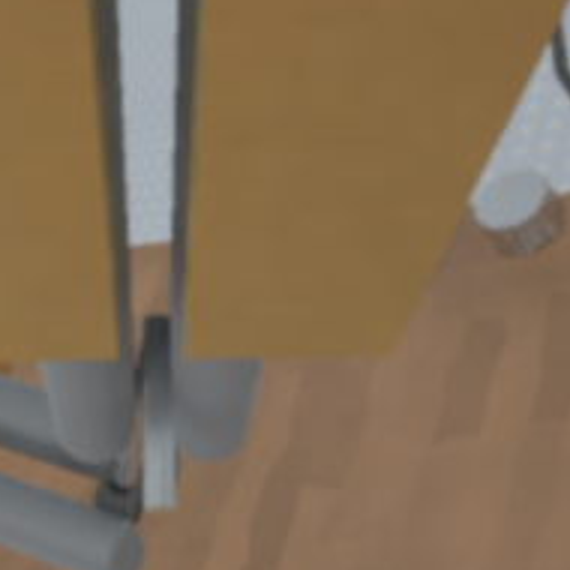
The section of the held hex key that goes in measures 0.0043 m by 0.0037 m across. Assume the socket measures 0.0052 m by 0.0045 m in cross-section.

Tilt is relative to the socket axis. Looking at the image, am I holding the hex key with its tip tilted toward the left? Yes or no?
Yes
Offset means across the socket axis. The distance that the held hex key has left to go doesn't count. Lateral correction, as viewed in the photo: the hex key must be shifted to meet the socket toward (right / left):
Left
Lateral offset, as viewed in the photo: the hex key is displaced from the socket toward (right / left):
Right
